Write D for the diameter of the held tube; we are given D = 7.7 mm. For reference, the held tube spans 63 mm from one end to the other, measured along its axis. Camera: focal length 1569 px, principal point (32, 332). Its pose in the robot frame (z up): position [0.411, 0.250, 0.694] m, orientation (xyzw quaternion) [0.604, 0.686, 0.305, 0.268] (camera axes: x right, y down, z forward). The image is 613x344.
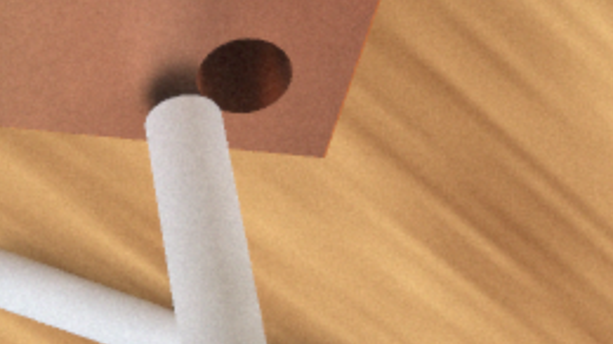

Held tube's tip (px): (183, 121)
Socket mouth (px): (244, 76)
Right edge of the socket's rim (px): (292, 70)
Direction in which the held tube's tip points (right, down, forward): [-0.08, -0.83, 0.56]
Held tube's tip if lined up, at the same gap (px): (246, 89)
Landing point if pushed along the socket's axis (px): (182, 108)
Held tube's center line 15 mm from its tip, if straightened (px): (193, 225)
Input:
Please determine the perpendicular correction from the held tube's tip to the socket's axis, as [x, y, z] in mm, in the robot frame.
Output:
[-4.8, 5.4, 0.0]
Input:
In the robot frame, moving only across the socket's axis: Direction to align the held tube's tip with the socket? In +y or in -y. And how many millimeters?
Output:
5 mm +y
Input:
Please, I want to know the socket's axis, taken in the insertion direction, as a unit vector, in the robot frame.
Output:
[0.00, 0.00, -1.00]
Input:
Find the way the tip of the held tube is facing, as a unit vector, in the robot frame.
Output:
[-0.13, -0.10, -0.99]
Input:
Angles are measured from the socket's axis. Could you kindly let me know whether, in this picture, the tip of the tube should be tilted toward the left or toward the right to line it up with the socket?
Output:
The tip should be tilted toward the right.
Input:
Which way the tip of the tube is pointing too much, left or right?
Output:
It points too much to the left.
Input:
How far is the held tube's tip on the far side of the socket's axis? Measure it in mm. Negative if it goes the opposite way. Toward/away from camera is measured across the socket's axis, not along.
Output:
+3
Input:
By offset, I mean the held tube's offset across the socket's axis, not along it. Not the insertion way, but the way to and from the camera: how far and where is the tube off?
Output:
3 mm too far from the camera
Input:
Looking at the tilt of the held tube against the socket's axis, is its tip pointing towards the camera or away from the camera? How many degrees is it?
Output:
9° towards
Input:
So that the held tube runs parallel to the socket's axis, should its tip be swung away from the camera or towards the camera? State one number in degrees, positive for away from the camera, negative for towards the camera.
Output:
+9
